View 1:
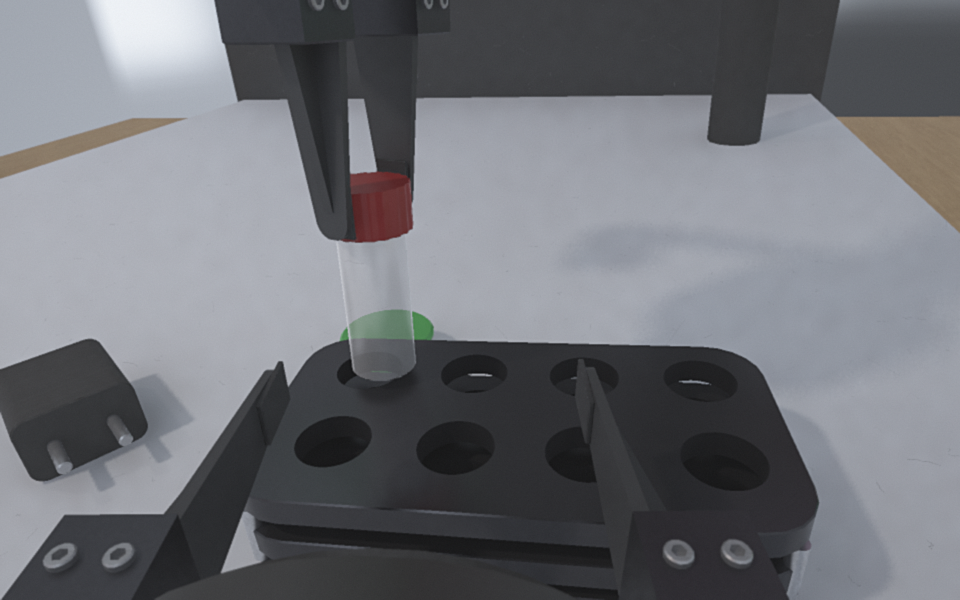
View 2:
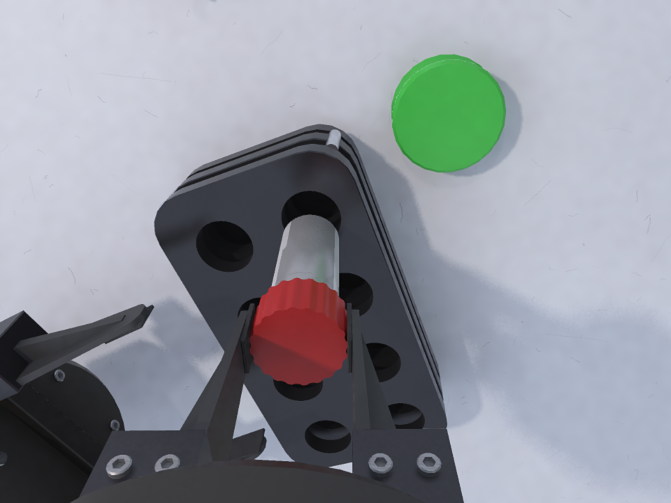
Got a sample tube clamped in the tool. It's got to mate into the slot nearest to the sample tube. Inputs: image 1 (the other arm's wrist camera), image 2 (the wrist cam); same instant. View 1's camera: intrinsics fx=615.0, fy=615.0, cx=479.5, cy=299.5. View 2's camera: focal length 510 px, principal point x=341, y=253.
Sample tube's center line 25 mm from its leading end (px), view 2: x=306, y=275
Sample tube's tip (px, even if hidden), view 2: x=310, y=239
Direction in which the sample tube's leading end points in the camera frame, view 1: [0.03, 0.91, 0.42]
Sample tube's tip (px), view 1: x=384, y=366
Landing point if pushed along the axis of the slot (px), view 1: x=386, y=374
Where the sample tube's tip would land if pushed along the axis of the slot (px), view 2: x=311, y=235
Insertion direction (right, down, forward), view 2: [0.06, -0.48, 0.88]
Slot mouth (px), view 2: x=311, y=219
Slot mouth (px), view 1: x=369, y=369

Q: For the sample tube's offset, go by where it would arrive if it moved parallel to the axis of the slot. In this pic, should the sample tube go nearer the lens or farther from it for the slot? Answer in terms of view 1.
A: Farther

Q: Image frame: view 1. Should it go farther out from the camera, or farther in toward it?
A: Farther out from the camera, 4.4 mm.

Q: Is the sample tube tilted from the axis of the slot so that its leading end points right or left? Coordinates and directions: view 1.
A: Left

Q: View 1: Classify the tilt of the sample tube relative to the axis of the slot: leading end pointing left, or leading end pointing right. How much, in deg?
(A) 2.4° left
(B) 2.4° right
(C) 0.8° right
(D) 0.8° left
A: A
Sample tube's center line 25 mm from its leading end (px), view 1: x=377, y=296

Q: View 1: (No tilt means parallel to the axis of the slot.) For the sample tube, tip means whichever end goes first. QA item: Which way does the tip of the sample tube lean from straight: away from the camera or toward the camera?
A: The tip leans 2.4° toward the camera.

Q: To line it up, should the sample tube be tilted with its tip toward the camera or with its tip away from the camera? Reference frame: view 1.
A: Tilt it 2.4° with its tip away from the camera.
